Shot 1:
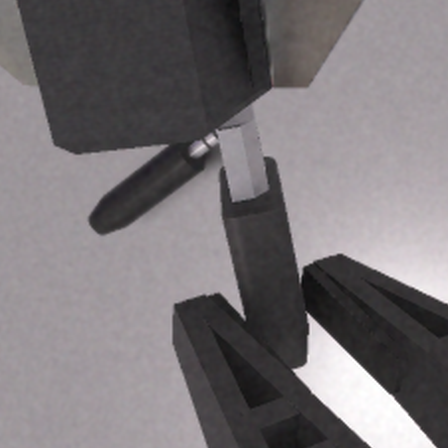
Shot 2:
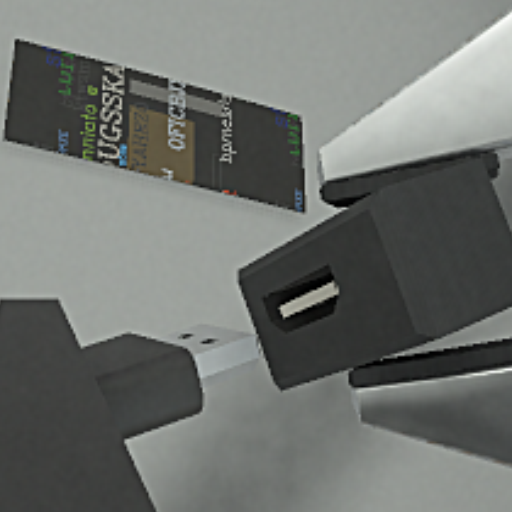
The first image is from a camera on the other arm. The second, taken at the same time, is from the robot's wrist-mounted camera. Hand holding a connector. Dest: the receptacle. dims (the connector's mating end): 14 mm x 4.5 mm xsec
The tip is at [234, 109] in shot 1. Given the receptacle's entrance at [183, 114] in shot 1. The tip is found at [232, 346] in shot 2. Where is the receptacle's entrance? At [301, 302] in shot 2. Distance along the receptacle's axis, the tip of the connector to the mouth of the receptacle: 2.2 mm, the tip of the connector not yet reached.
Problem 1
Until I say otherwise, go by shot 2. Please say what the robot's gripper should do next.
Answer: Tilt the connector's tail end 6° towards the camera, pivoting on its tip. Turn it 16° counterclockwise, as seen from its tail end. Shift the connector 2.1 mm up in the image and 13.3 mm towards the camera. Then slide it straight in.

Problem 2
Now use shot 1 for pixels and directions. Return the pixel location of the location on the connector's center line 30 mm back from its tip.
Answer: [281, 332]

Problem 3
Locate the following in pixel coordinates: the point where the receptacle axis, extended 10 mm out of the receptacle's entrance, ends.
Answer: [201, 205]

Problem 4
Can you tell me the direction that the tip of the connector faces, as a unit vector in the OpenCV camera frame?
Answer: [-0.16, -0.84, -0.52]

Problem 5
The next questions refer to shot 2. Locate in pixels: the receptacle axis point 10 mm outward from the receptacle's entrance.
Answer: [226, 328]

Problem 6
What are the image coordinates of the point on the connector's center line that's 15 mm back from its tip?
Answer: [118, 385]

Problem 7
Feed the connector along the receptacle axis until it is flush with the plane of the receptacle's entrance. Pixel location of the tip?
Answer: [247, 340]

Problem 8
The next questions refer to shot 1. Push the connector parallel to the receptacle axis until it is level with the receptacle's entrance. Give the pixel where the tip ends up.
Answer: [230, 91]

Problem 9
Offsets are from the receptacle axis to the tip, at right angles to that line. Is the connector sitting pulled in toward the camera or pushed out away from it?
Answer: Pushed out away from the camera, 12.2 mm.

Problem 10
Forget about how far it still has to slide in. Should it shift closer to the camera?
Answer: Yes

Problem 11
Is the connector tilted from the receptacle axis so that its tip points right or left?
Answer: left

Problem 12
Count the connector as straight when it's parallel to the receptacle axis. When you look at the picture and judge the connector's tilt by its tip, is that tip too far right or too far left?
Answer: The tip is too far left.
